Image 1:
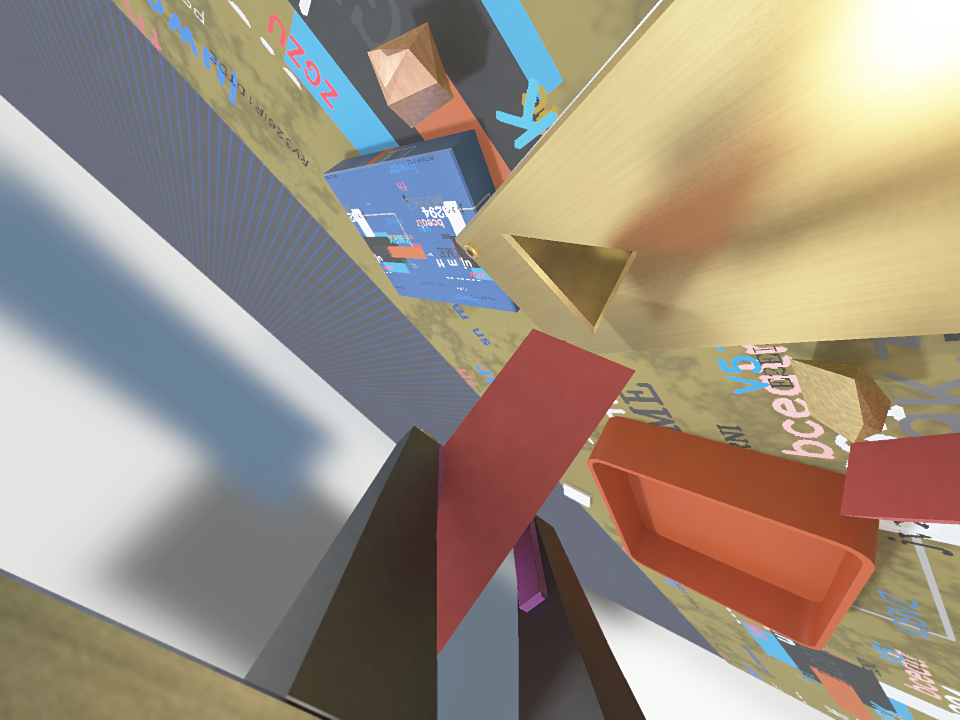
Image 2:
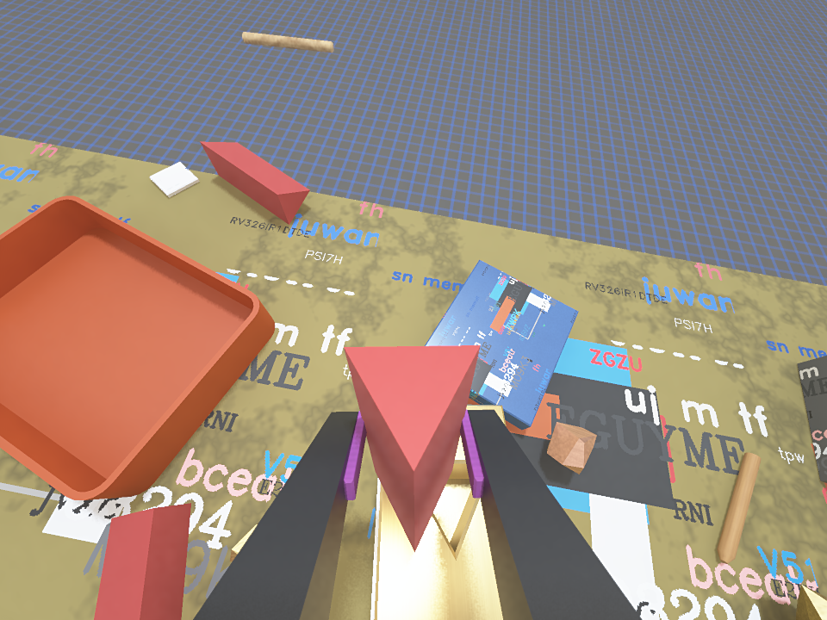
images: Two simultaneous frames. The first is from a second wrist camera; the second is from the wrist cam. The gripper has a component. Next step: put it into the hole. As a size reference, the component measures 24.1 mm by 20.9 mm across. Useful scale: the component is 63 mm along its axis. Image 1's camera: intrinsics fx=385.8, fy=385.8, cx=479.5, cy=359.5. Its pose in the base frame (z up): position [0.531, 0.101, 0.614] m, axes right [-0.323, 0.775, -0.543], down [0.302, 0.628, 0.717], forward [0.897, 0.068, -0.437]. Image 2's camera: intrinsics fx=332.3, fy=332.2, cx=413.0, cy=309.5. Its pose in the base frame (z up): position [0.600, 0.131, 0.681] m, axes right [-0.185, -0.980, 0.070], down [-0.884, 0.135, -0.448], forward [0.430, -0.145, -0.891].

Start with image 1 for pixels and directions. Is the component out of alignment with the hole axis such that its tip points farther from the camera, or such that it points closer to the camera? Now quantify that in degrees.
6° closer

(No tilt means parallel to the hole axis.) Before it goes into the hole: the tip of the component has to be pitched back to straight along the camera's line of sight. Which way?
Away from the lens

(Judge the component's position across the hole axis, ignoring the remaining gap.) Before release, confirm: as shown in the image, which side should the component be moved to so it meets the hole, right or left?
Left

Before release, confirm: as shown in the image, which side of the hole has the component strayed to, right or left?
Right

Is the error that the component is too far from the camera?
Yes

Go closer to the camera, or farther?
Closer.

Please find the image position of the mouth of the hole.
(572, 277)

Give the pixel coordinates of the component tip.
(589, 365)

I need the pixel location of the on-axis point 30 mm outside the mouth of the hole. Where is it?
(483, 384)

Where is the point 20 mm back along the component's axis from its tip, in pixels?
(531, 446)

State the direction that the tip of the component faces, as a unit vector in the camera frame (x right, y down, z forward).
[0.60, -0.78, 0.14]

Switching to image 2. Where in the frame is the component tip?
(414, 495)

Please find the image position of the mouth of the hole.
(450, 489)

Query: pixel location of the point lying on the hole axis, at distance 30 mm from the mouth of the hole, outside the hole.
(468, 466)

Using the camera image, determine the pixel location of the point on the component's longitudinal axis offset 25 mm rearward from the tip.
(413, 465)

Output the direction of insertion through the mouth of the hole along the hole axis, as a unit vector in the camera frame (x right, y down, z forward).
[-0.07, 0.63, 0.78]

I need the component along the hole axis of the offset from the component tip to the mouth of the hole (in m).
0.0129

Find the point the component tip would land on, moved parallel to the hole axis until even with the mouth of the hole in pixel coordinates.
(411, 503)

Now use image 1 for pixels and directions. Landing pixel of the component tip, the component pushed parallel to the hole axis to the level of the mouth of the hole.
(624, 319)
